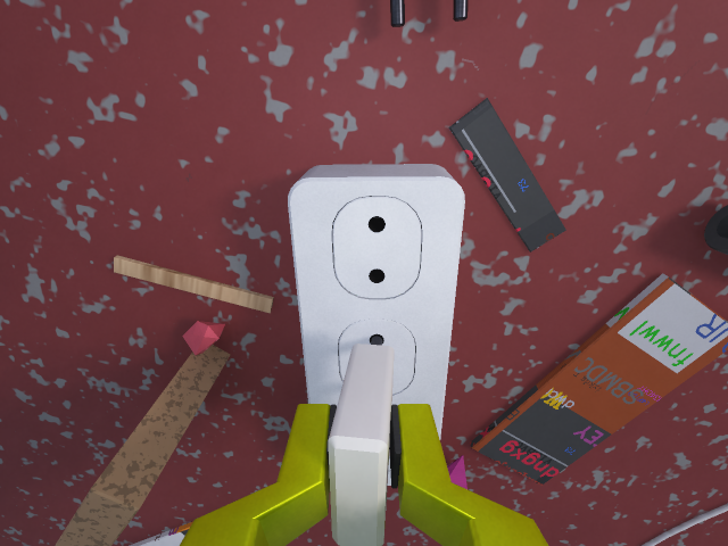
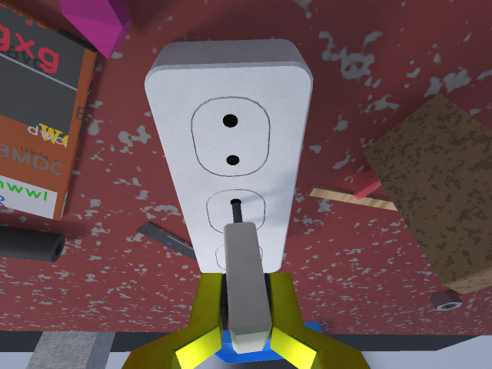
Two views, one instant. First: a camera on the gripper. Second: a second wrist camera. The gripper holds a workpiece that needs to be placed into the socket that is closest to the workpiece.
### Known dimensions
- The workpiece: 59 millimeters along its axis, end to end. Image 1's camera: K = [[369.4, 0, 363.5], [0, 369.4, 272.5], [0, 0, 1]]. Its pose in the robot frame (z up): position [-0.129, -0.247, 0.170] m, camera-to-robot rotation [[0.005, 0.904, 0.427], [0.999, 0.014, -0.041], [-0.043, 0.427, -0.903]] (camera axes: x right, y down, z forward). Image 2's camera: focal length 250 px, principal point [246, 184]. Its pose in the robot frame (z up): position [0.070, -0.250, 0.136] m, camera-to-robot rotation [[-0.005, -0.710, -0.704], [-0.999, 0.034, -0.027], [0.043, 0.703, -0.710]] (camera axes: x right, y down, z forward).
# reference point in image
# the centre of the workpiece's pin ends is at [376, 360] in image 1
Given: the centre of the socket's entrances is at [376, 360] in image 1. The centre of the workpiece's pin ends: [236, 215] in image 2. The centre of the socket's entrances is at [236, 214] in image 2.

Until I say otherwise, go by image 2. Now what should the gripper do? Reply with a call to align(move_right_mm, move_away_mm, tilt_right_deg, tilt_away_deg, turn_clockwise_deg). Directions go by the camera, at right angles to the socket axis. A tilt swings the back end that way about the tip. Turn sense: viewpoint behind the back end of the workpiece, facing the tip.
align(-0.1, -0.2, -4, -3, -1)
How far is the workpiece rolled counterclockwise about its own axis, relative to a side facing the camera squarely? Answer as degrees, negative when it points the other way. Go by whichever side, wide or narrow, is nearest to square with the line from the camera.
-2
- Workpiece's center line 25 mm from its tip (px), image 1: [370, 405]
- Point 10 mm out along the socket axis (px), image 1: [376, 377]
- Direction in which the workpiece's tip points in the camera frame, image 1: [0.12, -0.38, 0.92]
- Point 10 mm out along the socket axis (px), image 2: [236, 229]
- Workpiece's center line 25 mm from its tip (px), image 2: [241, 259]
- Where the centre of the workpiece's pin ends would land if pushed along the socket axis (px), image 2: [236, 214]
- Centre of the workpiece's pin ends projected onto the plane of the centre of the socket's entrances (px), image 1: [376, 359]
